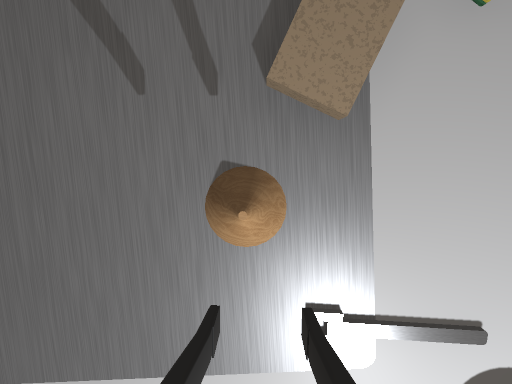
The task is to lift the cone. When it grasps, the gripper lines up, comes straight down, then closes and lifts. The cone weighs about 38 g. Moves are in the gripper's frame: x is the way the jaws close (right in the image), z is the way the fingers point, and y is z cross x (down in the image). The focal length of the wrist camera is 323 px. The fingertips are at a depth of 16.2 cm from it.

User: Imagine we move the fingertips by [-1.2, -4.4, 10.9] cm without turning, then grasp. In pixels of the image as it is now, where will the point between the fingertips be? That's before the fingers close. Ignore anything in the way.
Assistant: [247, 201]

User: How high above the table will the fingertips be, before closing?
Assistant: 2.4 cm

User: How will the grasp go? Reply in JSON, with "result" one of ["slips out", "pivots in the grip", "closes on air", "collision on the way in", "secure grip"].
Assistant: {"result": "slips out"}
